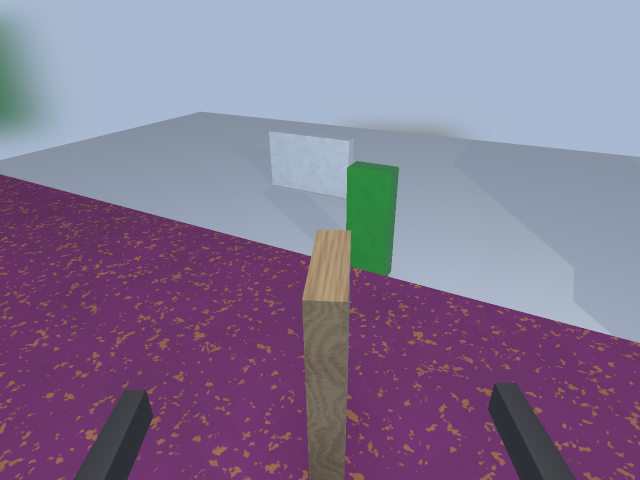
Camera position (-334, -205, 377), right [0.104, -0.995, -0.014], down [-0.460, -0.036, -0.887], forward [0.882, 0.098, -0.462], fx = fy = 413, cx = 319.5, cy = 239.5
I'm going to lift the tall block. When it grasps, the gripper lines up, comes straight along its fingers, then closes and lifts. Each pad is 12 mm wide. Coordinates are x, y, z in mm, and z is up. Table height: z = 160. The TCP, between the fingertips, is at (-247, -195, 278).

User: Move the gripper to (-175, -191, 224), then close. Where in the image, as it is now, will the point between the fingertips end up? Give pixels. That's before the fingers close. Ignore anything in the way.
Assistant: (328, 362)

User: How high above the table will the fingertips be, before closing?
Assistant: 64 mm

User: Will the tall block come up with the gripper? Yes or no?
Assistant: Yes

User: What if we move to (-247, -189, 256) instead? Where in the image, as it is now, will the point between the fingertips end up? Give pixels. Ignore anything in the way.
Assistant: (303, 445)

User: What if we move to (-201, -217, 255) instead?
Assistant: (386, 354)
